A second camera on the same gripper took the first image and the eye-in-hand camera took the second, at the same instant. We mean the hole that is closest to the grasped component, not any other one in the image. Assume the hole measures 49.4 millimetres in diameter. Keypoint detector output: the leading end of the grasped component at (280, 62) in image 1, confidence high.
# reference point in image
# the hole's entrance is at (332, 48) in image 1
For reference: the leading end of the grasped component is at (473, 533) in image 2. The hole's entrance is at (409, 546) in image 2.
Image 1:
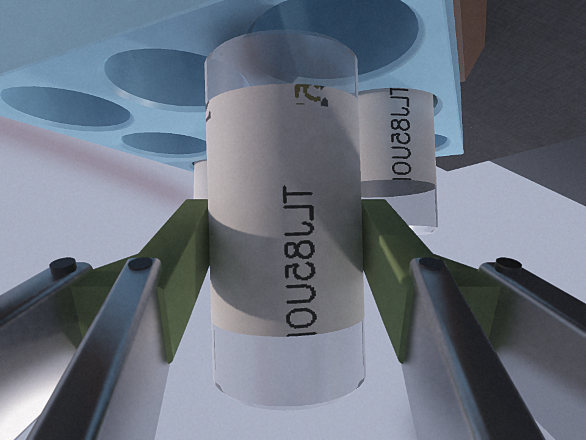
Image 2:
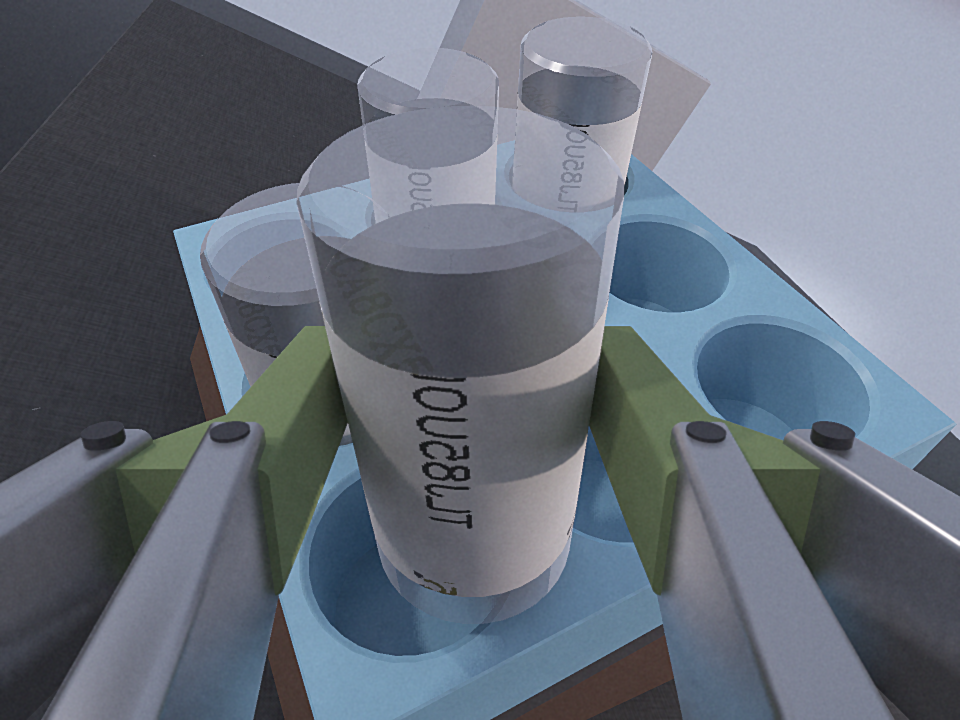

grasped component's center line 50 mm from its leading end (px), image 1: (285, 226)
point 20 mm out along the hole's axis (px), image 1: (333, 112)
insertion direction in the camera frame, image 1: [0.00, -0.99, 0.10]
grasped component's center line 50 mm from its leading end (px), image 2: (468, 391)
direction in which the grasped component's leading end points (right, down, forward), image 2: [0.03, 0.73, 0.68]
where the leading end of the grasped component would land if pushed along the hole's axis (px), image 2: (473, 540)
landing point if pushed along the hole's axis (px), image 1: (280, 51)
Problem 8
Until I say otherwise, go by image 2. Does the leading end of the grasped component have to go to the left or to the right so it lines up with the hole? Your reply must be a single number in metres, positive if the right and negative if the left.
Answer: -0.0158
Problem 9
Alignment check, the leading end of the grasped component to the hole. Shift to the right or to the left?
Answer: left
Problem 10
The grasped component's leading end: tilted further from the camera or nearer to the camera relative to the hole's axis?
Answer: nearer
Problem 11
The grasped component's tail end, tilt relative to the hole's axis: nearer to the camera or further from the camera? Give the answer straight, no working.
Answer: further
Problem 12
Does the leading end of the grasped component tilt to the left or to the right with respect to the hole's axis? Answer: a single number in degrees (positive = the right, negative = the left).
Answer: 1
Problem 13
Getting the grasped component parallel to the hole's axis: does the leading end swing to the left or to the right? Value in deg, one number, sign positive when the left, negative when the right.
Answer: 1
